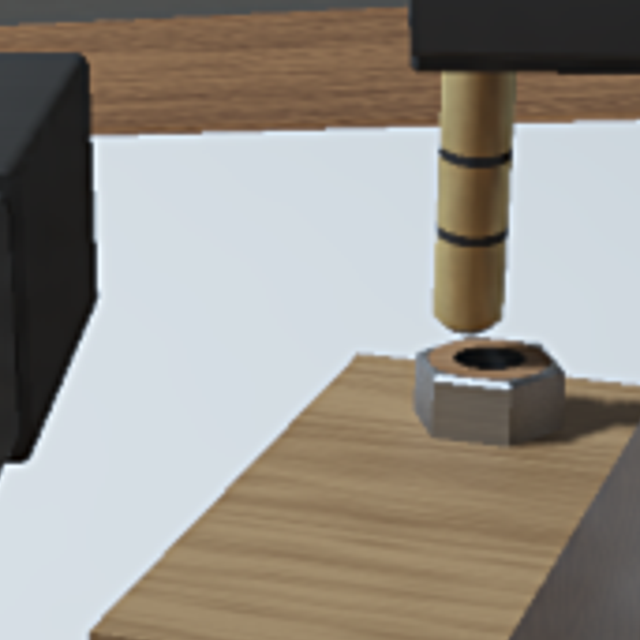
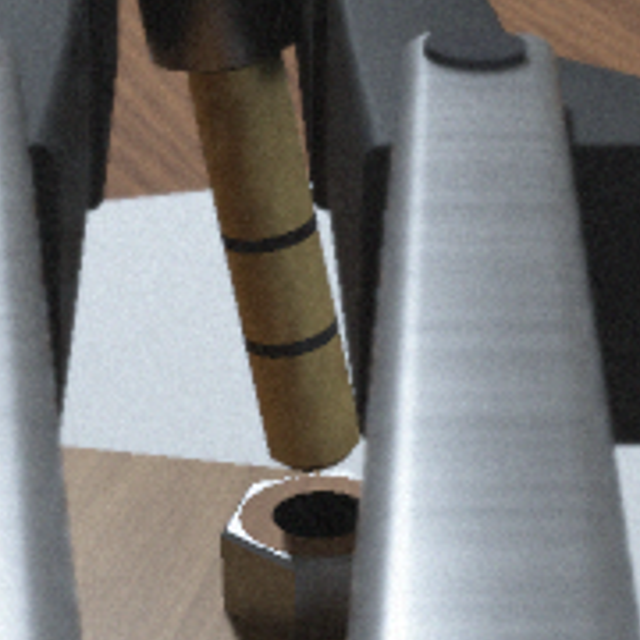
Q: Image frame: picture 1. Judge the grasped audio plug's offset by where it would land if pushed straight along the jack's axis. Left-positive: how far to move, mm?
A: -2.1 mm
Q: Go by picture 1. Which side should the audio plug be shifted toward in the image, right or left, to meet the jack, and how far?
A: Right, 2.1 mm
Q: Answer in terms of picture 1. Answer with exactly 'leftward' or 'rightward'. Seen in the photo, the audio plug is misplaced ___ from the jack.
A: leftward
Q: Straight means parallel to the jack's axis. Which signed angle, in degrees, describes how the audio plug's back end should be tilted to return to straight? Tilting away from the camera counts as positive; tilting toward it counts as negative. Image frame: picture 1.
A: +9°
